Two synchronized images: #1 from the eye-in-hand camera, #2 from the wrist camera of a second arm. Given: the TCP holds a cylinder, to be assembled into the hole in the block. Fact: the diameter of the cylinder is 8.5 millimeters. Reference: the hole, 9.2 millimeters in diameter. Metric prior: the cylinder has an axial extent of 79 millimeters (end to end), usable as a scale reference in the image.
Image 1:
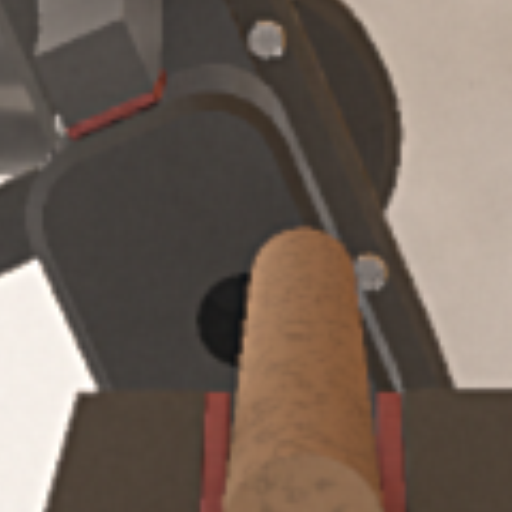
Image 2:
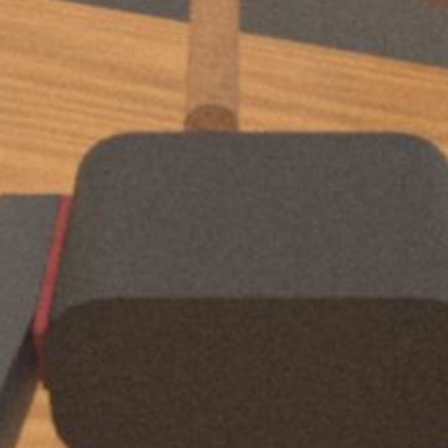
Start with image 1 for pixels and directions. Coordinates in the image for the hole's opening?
(244, 321)
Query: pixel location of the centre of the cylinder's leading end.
(303, 279)
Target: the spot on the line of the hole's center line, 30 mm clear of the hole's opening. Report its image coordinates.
(244, 389)
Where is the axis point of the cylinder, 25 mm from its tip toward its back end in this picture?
(303, 337)
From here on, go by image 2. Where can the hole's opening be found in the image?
(255, 224)
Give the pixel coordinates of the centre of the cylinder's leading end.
(211, 126)
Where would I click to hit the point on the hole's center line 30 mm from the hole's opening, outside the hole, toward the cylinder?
(257, 92)
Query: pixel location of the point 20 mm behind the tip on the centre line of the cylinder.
(213, 54)
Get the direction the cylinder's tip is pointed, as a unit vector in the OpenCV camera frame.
[0.02, 0.58, -0.81]
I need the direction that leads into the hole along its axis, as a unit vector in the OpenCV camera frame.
[0.00, 0.57, -0.82]
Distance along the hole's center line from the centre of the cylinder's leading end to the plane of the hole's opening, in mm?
33 mm
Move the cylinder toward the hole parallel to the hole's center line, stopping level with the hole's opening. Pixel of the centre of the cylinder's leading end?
(202, 273)
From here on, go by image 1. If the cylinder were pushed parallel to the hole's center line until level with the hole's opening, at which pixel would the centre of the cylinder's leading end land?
(296, 219)
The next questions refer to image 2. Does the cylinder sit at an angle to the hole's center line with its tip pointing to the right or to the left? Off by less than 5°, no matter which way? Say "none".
none
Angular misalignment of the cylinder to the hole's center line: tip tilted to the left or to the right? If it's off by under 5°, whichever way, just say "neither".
neither
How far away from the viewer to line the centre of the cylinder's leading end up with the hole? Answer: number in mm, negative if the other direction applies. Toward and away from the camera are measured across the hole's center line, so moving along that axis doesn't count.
-9
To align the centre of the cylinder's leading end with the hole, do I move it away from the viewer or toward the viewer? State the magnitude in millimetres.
9 mm toward
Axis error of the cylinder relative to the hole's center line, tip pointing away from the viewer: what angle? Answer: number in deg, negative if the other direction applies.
1
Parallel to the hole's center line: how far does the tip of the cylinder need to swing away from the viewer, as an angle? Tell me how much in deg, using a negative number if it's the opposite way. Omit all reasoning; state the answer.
-1
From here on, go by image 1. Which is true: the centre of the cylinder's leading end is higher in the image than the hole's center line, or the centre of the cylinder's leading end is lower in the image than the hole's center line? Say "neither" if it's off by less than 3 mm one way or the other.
Higher
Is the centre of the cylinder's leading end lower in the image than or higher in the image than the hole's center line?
Higher
